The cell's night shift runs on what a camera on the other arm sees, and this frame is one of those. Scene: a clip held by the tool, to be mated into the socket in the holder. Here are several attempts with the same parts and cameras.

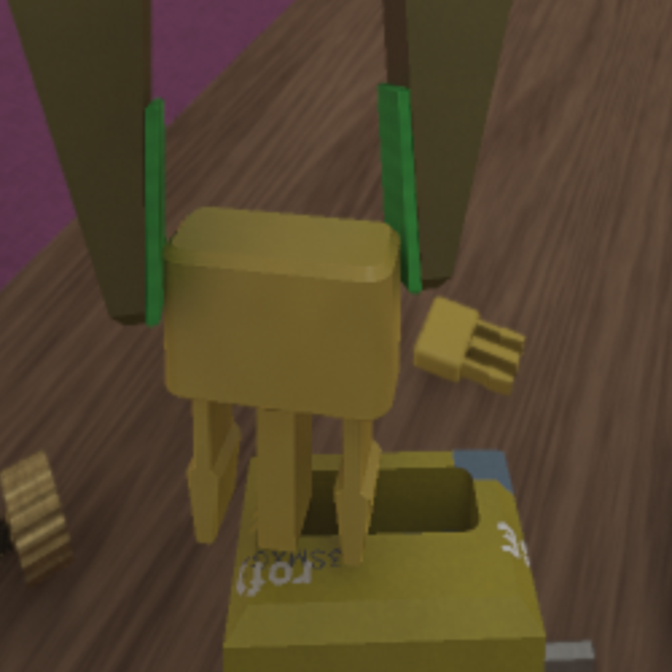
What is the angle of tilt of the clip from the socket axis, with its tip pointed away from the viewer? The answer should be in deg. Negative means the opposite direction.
0

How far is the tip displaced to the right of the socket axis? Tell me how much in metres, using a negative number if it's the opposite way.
-0.0109

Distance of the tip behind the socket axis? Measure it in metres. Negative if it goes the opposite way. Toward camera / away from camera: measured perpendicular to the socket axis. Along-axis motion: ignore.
-0.0045

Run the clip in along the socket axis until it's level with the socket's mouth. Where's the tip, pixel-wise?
[286, 539]

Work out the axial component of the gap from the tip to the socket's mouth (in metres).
0.0019 m

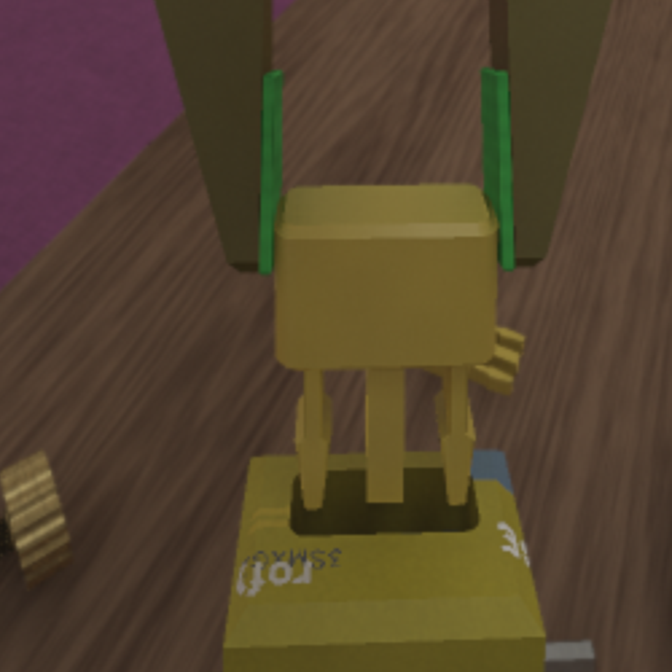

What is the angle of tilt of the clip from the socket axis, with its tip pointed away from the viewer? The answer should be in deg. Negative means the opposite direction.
0

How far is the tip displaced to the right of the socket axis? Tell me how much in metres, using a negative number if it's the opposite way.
0.0000

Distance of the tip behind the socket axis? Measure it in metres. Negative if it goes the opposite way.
0.0000

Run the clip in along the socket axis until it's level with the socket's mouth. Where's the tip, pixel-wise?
[383, 499]

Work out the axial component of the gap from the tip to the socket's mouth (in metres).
0.0027 m

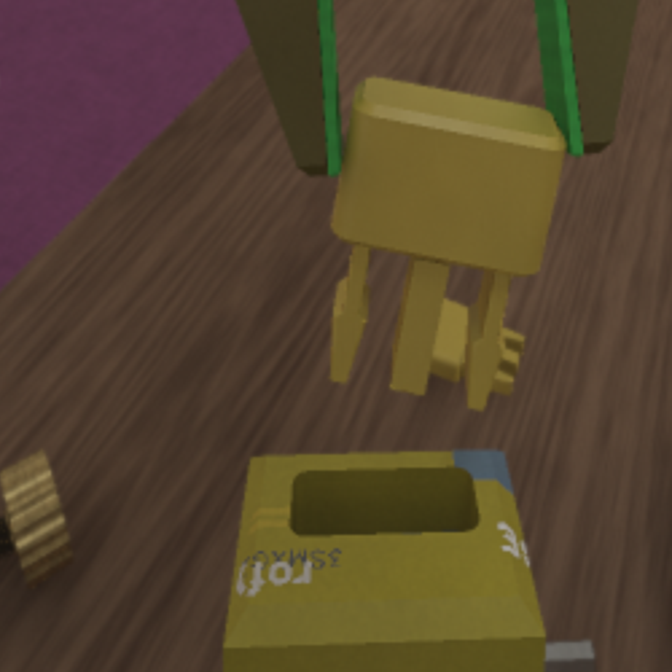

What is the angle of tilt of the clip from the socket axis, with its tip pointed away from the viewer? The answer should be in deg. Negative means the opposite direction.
0

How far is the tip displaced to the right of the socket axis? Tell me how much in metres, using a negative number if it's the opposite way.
0.0026

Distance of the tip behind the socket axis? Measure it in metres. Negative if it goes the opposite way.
0.0044

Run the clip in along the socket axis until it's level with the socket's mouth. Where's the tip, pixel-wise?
[406, 468]

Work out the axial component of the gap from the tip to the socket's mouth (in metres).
0.0125 m

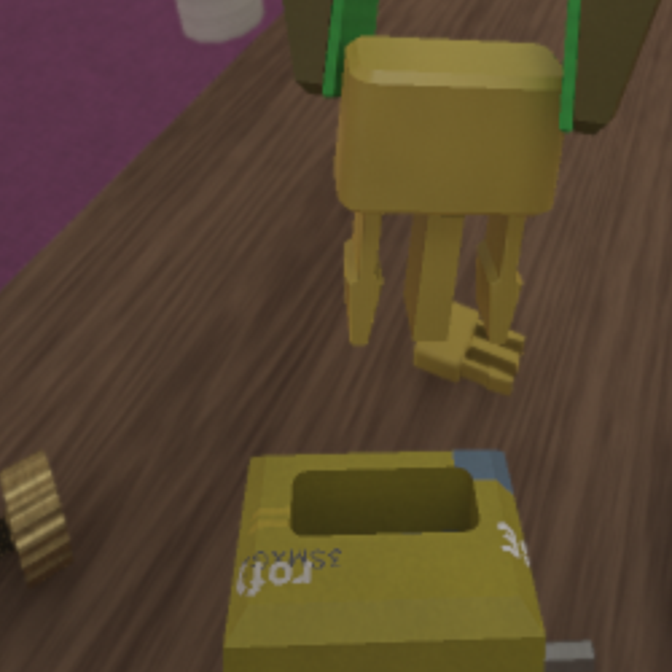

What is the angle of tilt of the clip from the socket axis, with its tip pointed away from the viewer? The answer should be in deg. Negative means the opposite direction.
6

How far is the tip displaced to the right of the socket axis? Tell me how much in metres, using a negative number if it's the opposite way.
0.0045

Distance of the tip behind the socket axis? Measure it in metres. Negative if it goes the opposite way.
0.0041

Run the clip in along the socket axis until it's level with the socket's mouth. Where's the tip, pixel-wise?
[422, 471]

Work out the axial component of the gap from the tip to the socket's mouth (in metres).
0.0196 m

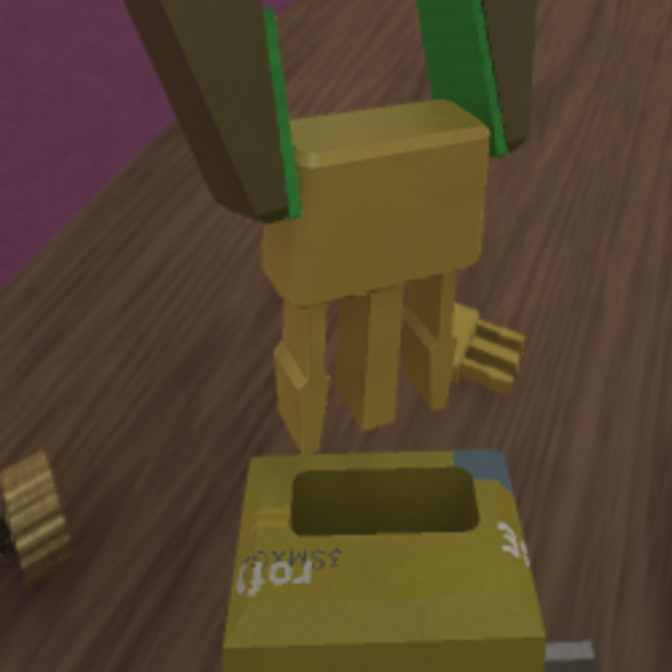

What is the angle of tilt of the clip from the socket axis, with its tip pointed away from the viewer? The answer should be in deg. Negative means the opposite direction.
-1

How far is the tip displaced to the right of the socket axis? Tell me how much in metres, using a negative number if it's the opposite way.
-0.0024

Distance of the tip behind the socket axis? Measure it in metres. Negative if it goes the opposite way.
0.0000

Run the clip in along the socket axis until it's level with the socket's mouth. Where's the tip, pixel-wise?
[363, 500]

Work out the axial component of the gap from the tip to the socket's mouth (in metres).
0.0117 m

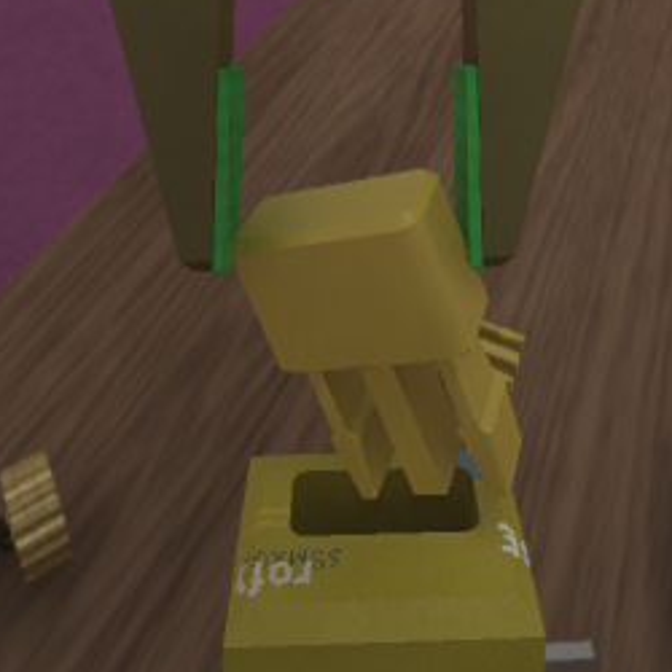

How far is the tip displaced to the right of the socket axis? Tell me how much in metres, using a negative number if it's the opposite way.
0.0065

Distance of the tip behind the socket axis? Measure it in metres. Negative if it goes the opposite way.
-0.0017

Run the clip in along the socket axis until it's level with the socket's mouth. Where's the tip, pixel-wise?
[440, 514]

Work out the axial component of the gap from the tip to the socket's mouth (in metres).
0.0058 m

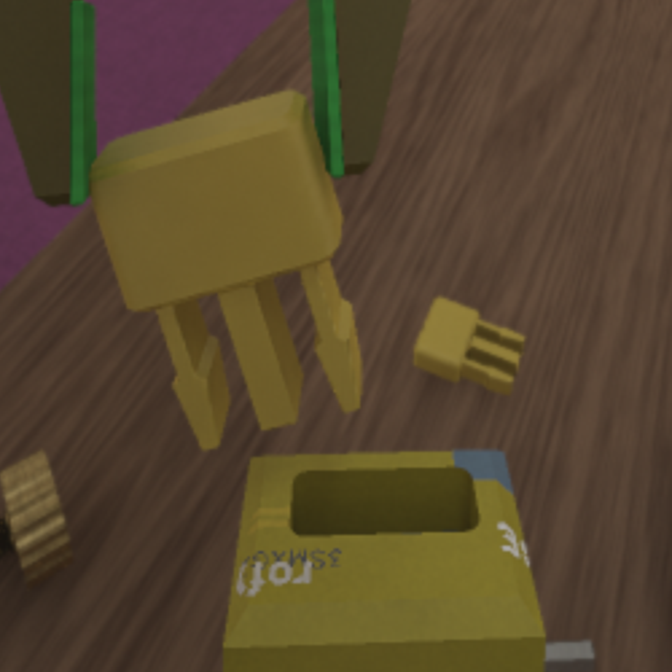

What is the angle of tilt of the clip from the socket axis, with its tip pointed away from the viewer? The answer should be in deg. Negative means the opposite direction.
-3

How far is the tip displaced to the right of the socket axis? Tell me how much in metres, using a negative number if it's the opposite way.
-0.0112

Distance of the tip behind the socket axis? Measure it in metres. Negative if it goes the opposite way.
-0.0002

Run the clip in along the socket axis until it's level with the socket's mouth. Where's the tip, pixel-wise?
[285, 506]

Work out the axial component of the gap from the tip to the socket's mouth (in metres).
0.0125 m

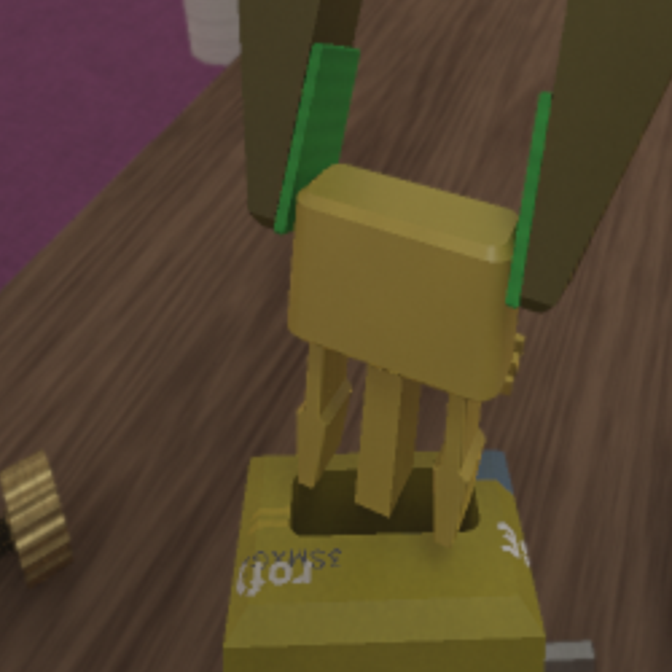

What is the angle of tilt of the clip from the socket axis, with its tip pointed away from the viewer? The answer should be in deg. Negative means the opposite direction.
-1

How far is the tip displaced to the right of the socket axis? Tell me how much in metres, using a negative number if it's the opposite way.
0.0000

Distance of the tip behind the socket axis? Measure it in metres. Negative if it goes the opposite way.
-0.0033

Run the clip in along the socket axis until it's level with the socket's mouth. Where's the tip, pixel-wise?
[384, 525]

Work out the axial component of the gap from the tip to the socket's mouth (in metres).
0.0045 m
